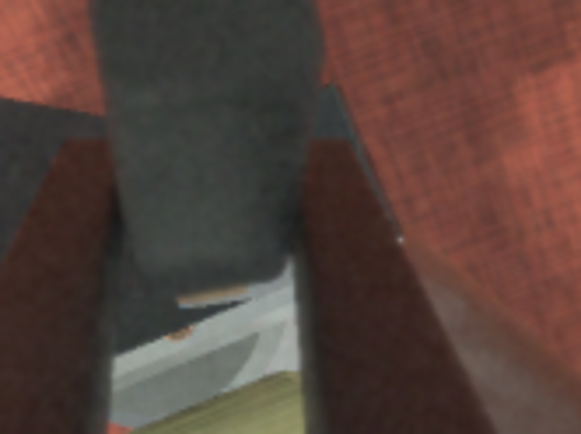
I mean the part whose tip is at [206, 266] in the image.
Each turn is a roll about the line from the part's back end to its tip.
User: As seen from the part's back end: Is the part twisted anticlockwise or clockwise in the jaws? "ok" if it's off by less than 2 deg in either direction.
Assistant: anticlockwise
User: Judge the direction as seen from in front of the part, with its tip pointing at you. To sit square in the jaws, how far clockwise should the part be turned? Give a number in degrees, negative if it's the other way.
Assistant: -11
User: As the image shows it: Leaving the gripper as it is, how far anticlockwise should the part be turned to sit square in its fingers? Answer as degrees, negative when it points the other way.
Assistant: -11
